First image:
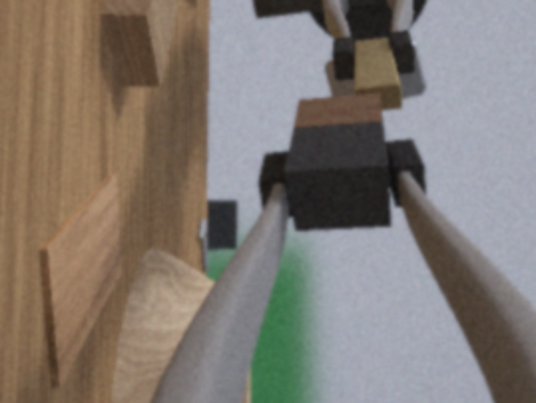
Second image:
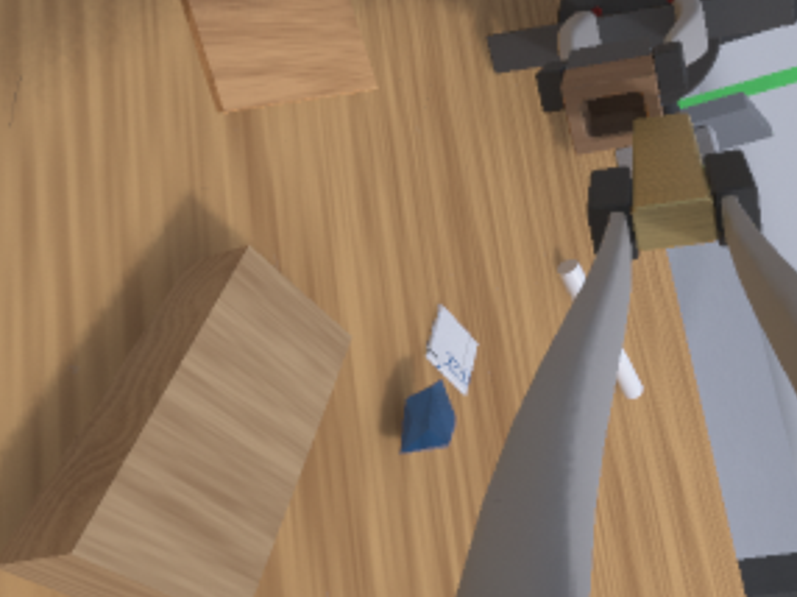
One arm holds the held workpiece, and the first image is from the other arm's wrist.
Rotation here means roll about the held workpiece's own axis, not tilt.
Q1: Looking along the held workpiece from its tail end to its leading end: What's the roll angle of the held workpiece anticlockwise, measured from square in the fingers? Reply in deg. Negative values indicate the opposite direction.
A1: 0

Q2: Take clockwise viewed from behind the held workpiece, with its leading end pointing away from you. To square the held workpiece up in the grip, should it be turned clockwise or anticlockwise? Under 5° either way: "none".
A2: none

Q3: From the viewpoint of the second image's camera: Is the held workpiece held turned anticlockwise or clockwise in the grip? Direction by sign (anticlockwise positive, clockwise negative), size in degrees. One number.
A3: 0
